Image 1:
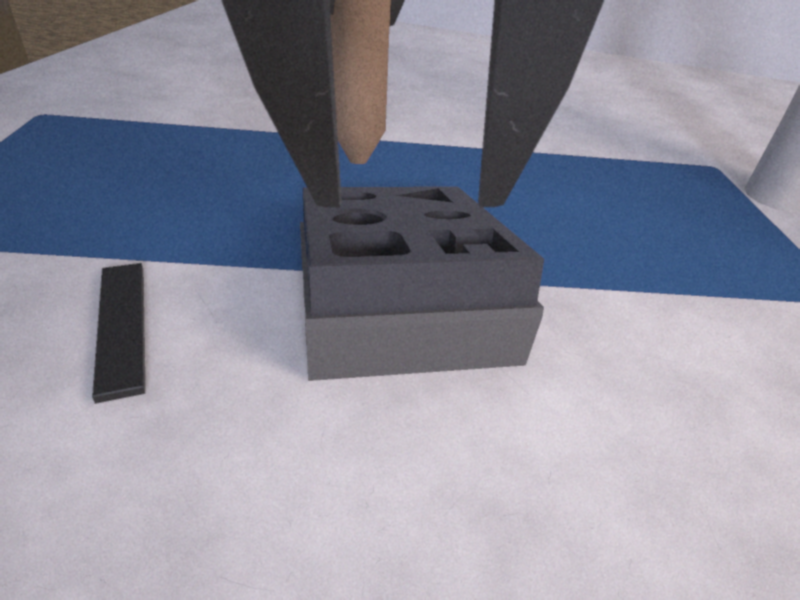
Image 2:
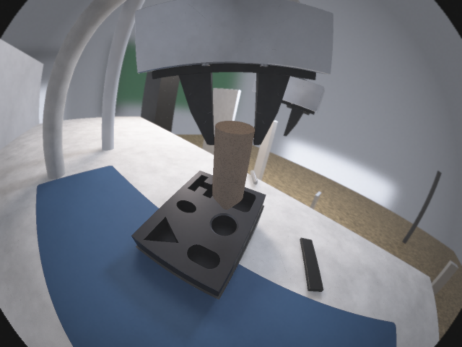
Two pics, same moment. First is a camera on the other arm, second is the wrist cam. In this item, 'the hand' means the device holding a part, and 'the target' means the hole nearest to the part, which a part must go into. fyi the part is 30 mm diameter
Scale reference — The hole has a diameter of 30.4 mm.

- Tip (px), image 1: (358, 162)
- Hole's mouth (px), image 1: (357, 216)
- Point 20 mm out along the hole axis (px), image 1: (358, 182)
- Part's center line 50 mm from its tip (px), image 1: (359, 66)
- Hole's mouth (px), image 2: (224, 224)
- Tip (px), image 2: (226, 206)
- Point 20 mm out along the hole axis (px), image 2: (225, 213)
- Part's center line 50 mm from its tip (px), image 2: (230, 166)
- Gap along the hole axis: 3.1 cm
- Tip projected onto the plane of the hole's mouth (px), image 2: (224, 224)
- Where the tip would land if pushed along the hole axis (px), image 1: (357, 216)

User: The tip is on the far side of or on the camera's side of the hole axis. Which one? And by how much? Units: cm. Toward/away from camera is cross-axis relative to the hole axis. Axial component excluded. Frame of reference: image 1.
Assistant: 0.0 cm
